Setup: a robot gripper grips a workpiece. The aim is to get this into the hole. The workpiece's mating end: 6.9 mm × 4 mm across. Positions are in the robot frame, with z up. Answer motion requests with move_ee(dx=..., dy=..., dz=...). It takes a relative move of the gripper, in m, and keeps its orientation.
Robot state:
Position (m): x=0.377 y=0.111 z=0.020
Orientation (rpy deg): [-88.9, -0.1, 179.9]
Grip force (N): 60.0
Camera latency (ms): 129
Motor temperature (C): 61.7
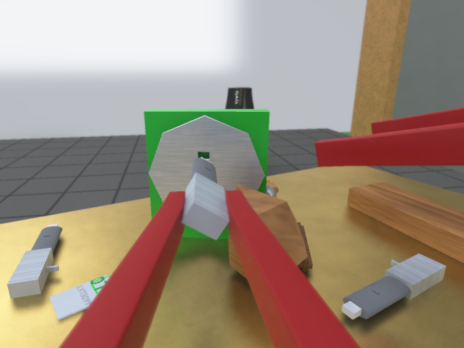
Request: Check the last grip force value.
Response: 60.0 N

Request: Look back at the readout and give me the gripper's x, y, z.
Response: x=0.377 y=0.111 z=0.020
